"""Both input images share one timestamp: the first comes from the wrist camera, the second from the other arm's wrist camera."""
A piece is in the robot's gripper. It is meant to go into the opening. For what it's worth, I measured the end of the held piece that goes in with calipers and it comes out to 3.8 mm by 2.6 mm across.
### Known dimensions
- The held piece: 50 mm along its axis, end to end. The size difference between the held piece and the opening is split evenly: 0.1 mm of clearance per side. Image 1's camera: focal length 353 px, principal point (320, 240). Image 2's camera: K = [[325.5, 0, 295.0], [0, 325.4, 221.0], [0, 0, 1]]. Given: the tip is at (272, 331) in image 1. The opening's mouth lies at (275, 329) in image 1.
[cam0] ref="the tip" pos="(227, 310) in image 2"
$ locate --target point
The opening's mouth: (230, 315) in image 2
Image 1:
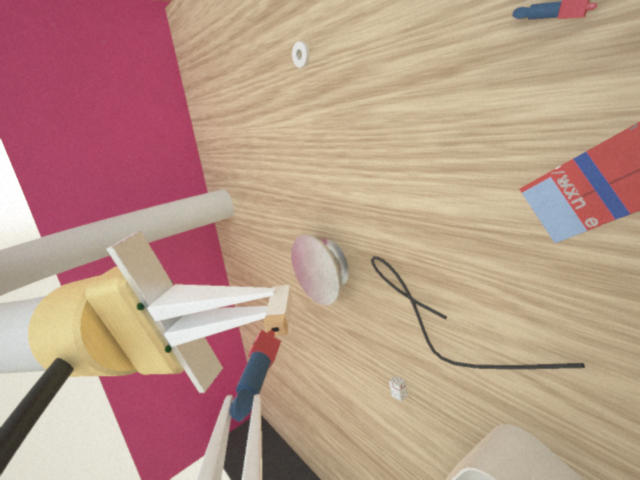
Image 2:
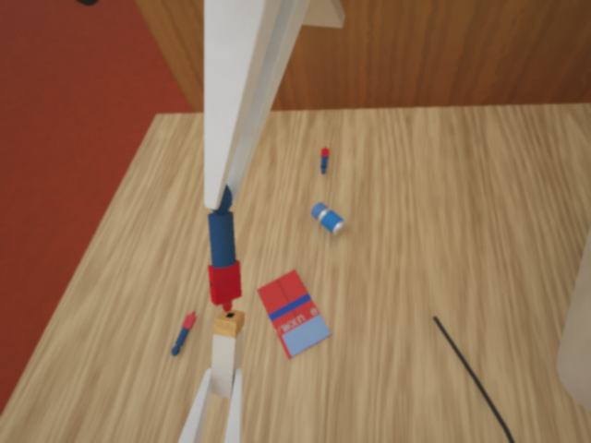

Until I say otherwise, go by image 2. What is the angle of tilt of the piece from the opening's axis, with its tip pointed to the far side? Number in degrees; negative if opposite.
+3

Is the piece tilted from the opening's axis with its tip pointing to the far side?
yes

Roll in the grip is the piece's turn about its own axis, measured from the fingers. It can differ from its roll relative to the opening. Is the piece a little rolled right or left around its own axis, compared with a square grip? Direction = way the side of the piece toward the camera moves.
left

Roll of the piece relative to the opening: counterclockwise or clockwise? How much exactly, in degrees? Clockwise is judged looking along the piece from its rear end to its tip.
Can't tell exactly from this view: somewhere between 54° clockwise and 22° clockwise. A closer look or another angle would help.

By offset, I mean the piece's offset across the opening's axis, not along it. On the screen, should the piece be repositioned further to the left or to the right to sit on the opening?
It should be repositioned further to the right.

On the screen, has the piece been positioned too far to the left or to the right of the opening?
It has been positioned too far to the left.

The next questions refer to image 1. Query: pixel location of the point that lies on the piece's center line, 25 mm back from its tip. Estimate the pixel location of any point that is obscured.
(257, 367)

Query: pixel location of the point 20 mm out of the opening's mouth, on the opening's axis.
(269, 359)

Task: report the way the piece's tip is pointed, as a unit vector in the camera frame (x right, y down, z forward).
[0.12, -0.36, 0.93]

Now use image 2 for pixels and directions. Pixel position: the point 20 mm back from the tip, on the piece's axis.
(224, 262)

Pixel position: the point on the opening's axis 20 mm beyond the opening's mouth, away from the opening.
(233, 266)

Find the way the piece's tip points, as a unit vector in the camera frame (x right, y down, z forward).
[0.01, 0.96, 0.27]

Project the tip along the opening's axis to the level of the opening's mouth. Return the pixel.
(227, 316)

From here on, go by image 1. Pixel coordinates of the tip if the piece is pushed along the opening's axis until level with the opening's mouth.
(272, 328)

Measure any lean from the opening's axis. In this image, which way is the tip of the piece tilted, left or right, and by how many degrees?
Right, 7 degrees

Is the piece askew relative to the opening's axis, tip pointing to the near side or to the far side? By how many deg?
3° to the far side
